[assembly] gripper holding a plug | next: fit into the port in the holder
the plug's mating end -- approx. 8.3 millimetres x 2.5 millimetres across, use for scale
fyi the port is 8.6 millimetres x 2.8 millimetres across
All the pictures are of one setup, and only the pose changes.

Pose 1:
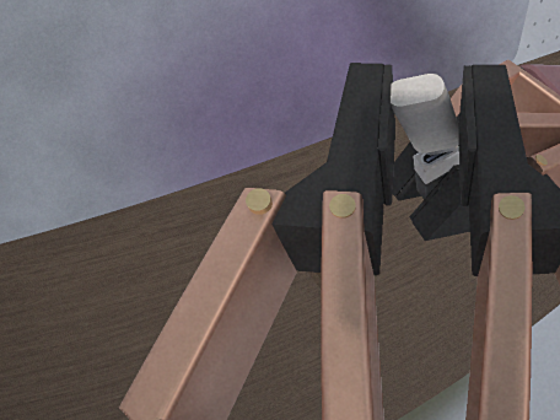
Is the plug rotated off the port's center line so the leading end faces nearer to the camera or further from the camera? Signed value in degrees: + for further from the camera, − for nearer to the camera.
+6

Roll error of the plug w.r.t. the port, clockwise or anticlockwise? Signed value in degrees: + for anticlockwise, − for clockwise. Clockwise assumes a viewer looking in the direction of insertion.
-26

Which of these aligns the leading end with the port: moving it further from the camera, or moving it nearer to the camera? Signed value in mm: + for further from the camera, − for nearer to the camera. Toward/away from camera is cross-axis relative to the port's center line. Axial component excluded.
-0.8
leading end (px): (441, 148)
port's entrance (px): (437, 153)

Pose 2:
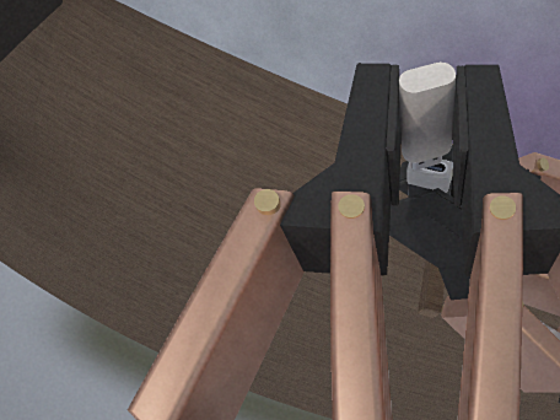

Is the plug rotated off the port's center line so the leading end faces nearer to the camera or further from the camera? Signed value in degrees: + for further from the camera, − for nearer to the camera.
0

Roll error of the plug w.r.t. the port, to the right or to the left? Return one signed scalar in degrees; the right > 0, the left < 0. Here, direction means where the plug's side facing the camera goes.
+35

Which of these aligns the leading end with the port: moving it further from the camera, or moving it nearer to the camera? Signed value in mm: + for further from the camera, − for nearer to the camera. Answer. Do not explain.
+3.6
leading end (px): (426, 163)
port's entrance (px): (430, 165)

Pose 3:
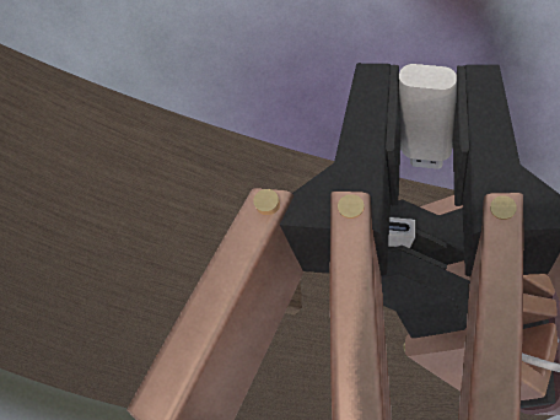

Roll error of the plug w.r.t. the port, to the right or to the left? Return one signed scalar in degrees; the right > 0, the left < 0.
-6

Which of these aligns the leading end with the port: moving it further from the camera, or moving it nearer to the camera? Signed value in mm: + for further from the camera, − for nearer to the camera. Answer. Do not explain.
-9.2
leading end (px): (426, 164)
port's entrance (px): (394, 226)

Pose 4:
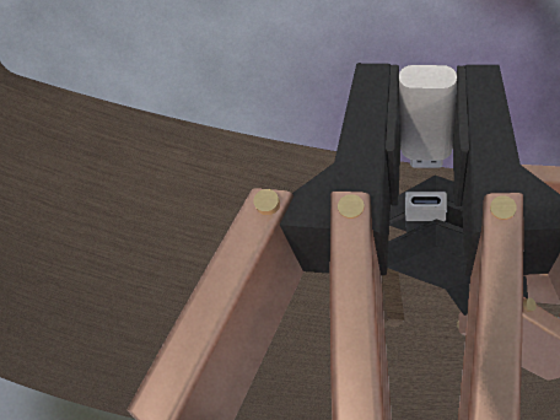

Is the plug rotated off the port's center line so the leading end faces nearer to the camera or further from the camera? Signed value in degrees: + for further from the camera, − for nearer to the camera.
0

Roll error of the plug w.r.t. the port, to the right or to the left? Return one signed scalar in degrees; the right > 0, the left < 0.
0

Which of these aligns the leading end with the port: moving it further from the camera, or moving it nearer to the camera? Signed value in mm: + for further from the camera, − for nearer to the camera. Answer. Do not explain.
0.0
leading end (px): (426, 164)
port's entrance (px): (425, 200)

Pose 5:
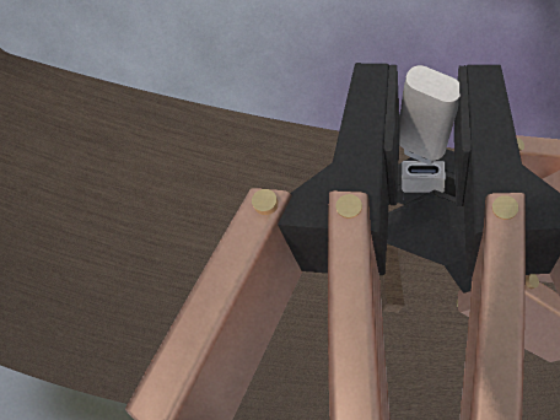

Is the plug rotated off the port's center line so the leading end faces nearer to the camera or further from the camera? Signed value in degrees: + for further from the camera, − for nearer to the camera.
+5

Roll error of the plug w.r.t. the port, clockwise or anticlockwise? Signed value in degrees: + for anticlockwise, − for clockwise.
-23

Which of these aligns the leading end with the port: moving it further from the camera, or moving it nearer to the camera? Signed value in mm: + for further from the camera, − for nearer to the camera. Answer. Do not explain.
+0.8
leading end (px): (418, 156)
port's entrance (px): (423, 169)

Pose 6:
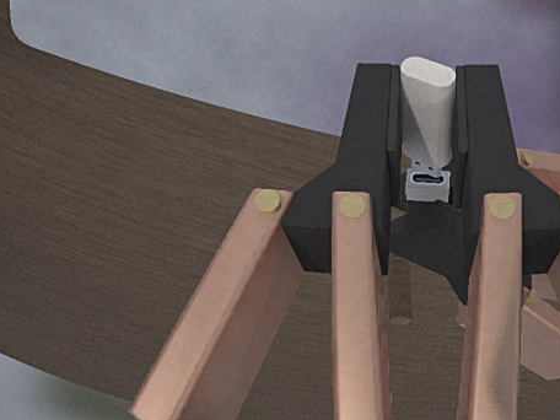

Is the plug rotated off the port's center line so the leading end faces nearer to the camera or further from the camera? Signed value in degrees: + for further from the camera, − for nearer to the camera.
-5

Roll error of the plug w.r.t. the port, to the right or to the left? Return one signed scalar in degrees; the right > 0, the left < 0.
-23

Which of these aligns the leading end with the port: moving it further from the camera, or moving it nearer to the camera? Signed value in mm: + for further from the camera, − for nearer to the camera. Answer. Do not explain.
+3.1
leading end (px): (426, 169)
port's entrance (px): (428, 178)

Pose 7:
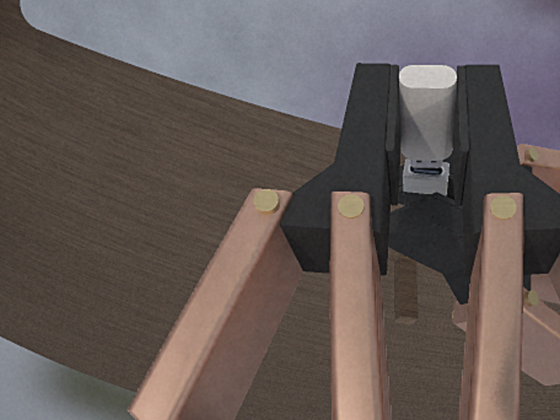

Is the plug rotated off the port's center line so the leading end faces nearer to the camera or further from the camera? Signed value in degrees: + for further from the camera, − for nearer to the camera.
0

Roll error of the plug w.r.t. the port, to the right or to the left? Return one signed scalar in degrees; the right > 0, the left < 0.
+6

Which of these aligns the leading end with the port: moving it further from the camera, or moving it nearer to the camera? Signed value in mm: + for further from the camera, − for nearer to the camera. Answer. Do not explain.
0.0
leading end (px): (426, 164)
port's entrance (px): (426, 169)

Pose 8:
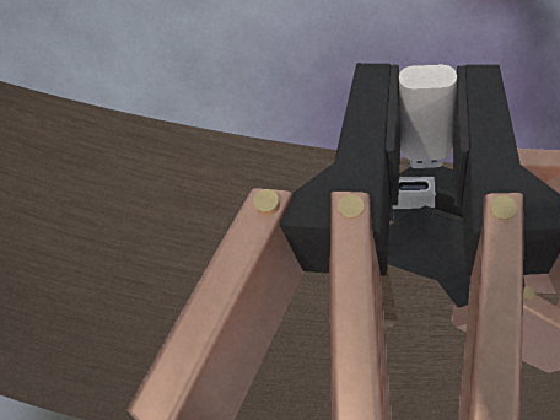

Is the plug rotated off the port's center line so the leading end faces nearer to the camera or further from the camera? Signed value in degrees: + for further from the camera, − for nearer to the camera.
0

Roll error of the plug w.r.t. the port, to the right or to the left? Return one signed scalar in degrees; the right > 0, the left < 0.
+2

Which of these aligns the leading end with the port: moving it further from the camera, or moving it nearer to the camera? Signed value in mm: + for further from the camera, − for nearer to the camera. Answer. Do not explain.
-0.8
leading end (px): (426, 164)
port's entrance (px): (413, 185)
